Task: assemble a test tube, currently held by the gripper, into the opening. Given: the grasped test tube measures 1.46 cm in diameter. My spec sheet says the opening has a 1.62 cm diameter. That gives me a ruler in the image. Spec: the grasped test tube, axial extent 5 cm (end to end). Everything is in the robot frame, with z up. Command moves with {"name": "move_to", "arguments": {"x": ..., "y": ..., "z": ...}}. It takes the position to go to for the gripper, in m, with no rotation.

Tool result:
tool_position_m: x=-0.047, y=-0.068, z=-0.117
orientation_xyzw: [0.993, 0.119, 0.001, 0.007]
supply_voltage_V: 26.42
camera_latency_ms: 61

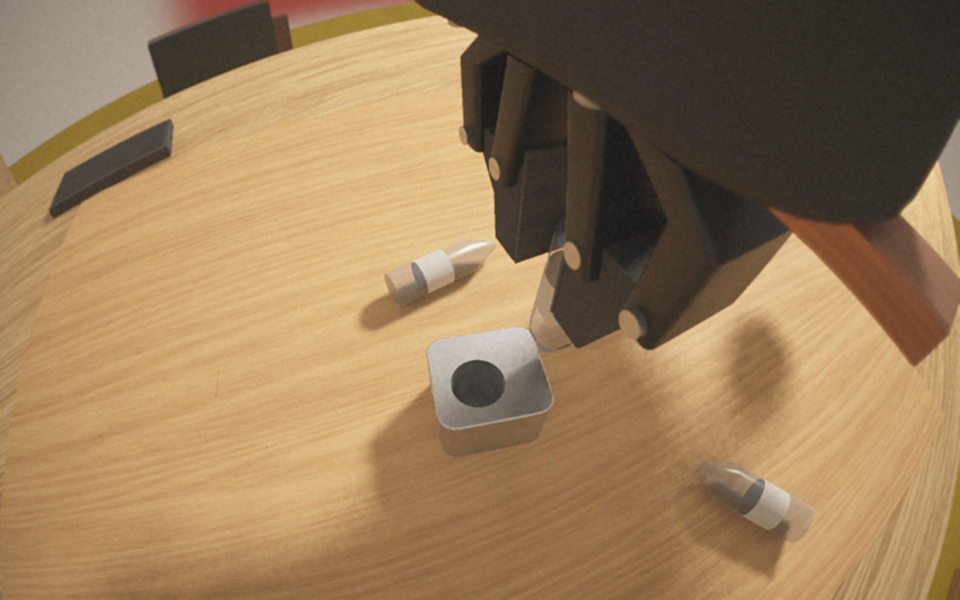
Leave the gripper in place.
{"name": "move_to", "arguments": {"x": -0.047, "y": -0.068, "z": -0.117}}
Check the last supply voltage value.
26.42 V
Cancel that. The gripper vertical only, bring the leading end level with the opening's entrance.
{"name": "move_to", "arguments": {"x": -0.047, "y": -0.068, "z": -0.120}}
